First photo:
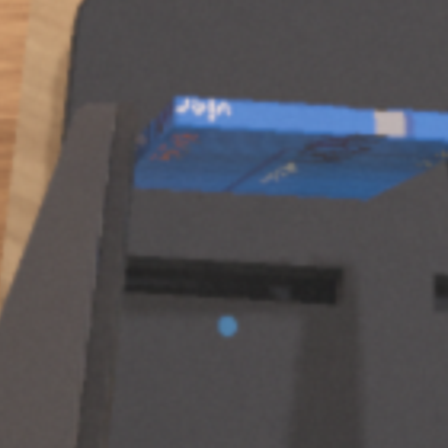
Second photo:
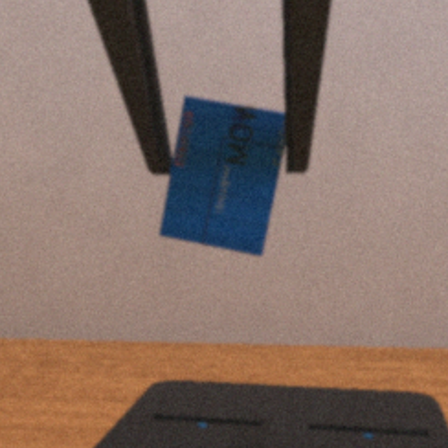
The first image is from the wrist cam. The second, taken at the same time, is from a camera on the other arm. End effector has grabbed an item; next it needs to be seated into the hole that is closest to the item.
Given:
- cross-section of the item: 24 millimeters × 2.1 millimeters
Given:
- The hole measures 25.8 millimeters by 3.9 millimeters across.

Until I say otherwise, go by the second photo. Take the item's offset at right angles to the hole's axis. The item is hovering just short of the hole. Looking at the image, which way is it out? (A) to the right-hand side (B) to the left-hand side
A
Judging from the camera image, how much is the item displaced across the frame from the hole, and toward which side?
1.1 mm toward the right
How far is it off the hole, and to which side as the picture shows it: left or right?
1.1 mm to the right
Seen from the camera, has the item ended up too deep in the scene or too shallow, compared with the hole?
Too deep
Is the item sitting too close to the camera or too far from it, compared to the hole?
Too far
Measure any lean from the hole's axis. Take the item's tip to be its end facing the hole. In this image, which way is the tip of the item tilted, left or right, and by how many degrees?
Left, 11 degrees
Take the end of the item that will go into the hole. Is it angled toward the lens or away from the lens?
Away from the lens
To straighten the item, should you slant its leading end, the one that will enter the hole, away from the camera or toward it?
toward
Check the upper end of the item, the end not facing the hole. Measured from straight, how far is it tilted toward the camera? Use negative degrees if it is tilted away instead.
2°
